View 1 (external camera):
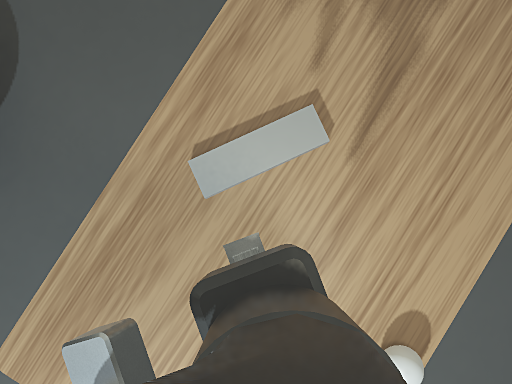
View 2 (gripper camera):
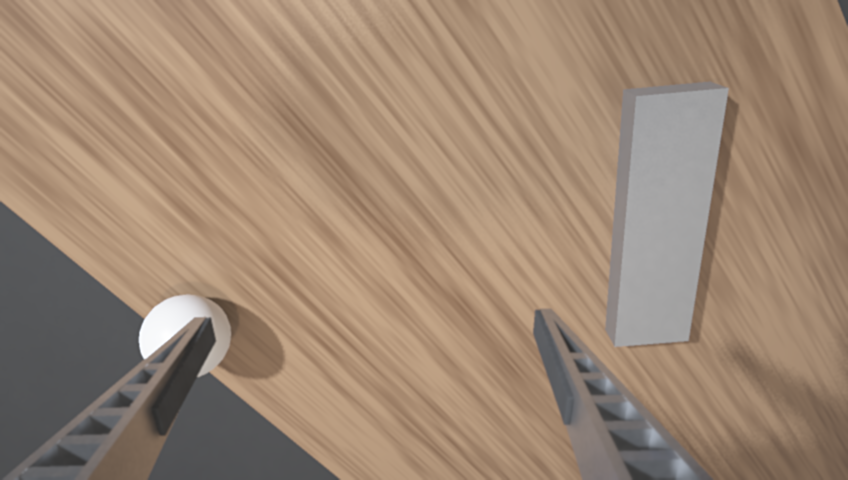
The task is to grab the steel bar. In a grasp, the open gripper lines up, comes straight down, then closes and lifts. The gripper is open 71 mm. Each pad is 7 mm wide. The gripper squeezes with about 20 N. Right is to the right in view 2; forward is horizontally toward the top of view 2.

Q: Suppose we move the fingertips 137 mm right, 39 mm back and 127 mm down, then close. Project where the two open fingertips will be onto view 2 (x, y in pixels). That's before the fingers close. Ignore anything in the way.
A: (610, 236) and (760, 232)

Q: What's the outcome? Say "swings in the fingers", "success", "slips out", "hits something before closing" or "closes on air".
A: success

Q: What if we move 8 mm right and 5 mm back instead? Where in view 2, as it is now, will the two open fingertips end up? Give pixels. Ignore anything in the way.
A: (254, 347) and (567, 339)

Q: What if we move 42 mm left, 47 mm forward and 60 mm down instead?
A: (106, 70) and (358, 65)

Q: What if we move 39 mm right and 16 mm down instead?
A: (392, 288) and (674, 282)

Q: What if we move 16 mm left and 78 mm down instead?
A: (242, 199) and (444, 195)

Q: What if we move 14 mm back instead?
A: (224, 380) and (528, 372)

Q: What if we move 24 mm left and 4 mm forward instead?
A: (99, 314) and (425, 306)

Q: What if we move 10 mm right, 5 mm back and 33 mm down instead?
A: (291, 273) and (543, 268)

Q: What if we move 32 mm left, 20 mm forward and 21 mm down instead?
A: (94, 208) and (390, 201)
